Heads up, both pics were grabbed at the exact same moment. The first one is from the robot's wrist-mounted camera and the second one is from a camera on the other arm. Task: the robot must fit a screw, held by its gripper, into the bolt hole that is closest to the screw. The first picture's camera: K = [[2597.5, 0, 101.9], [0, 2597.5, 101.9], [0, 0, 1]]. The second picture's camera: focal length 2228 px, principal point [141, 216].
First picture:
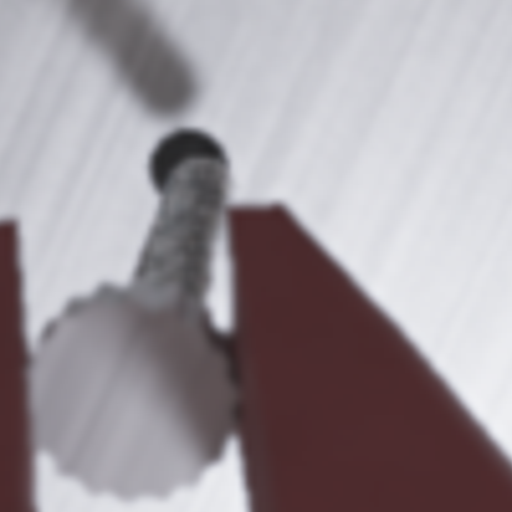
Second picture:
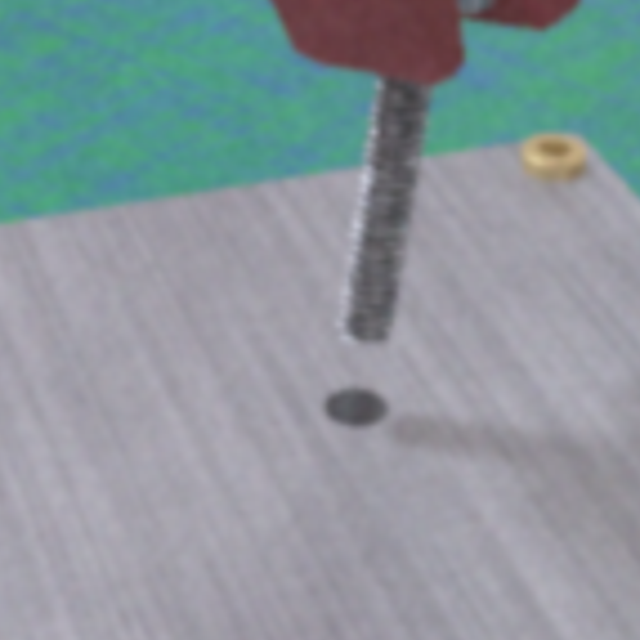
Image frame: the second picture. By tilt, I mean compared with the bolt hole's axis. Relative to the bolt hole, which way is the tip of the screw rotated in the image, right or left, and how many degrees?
Left, 5.5 degrees
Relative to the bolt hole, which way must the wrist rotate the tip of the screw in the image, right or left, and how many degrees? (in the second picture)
Right, 5.5 degrees
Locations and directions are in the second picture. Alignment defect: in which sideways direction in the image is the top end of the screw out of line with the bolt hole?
Right
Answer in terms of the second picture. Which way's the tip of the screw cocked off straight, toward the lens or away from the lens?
Toward
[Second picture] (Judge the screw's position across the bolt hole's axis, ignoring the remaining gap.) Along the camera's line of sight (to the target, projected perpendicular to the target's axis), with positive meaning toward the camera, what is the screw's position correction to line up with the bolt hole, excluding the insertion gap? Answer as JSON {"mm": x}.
{"mm": -1}
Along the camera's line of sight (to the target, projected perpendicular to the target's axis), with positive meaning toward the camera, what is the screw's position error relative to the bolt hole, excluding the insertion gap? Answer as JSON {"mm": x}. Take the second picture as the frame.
{"mm": 1}
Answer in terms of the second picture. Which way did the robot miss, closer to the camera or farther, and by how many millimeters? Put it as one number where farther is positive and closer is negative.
-1 mm
